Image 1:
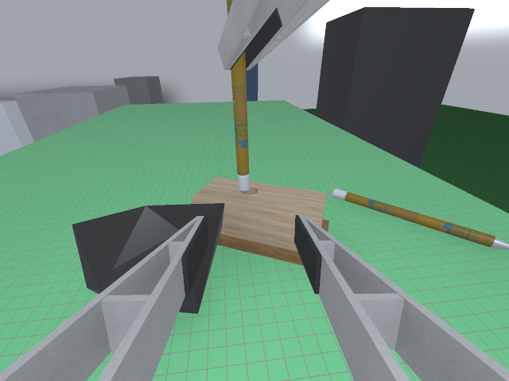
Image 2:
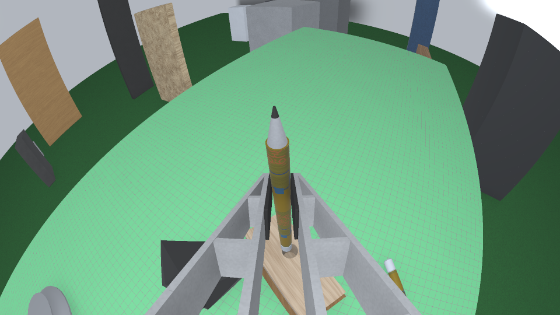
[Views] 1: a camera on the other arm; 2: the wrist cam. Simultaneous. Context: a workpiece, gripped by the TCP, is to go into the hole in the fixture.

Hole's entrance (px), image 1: (249, 190)
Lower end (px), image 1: (244, 189)
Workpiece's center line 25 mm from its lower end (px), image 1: (242, 158)
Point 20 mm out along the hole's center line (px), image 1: (248, 165)
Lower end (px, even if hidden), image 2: (286, 247)
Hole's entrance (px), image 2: (289, 250)
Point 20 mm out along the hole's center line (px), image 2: (290, 242)
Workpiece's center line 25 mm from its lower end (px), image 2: (285, 236)
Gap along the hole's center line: 0.08 cm
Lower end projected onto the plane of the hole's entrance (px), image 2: (286, 247)
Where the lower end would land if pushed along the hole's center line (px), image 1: (244, 190)

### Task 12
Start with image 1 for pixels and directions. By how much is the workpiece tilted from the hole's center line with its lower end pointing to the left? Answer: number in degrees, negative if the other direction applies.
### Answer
-1

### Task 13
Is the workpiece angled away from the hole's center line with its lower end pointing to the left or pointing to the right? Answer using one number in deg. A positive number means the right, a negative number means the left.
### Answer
1

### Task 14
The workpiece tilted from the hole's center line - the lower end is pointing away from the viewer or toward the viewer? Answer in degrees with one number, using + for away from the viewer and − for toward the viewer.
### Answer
1

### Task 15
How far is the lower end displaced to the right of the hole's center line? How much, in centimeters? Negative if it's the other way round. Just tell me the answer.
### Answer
-0.40

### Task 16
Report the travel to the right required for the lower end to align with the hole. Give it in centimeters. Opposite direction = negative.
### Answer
0.40
